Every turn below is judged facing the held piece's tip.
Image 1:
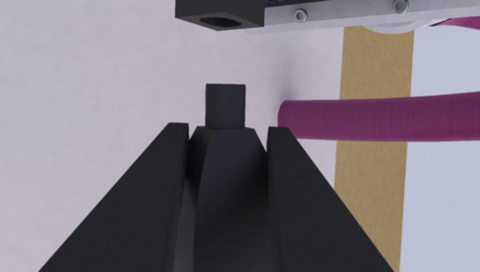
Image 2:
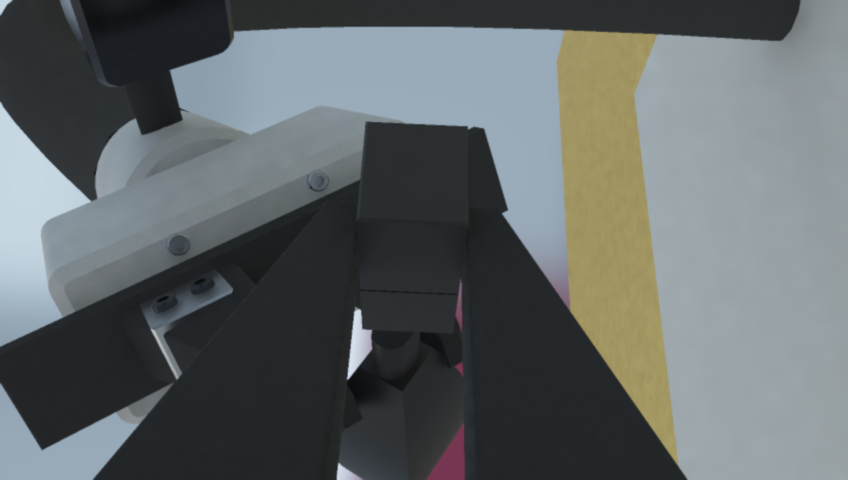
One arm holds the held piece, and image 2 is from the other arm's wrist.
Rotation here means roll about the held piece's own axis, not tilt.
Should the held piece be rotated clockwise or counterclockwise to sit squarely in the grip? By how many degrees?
25 deg clockwise
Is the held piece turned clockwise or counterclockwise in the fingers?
counterclockwise
